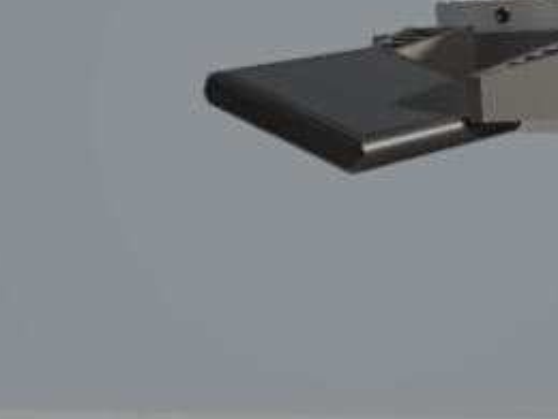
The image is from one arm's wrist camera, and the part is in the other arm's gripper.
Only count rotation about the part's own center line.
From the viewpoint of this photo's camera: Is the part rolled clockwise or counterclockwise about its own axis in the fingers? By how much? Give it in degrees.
20 degrees clockwise

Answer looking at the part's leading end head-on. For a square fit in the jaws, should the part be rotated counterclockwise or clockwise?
Counterclockwise
